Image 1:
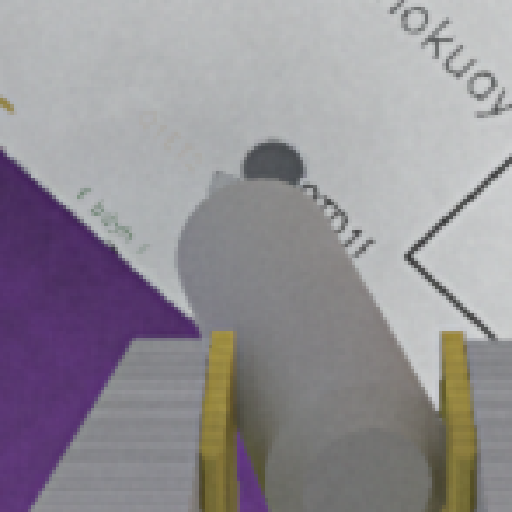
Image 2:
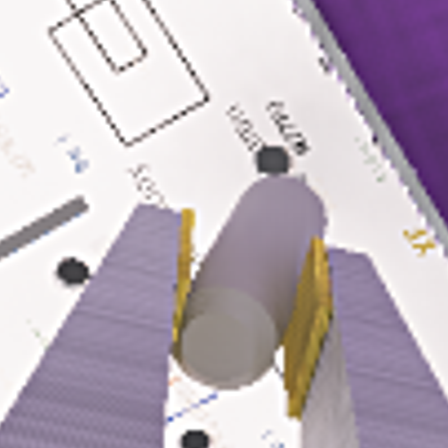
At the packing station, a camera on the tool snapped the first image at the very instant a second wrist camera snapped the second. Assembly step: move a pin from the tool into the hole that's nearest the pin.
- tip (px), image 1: (217, 173)
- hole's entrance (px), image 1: (272, 173)
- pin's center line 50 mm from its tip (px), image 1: (342, 437)
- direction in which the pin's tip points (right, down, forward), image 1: [-0.20, -0.40, 0.90]
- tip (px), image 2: (303, 175)
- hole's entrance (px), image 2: (272, 163)
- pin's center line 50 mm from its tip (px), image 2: (231, 318)
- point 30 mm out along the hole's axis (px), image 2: (277, 254)
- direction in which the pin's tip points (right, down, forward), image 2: [0.19, -0.35, 0.92]
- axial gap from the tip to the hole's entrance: 1 mm
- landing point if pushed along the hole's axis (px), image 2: (302, 172)
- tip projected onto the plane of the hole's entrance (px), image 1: (217, 170)

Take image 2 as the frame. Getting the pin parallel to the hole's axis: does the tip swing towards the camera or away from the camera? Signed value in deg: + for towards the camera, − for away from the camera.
+4
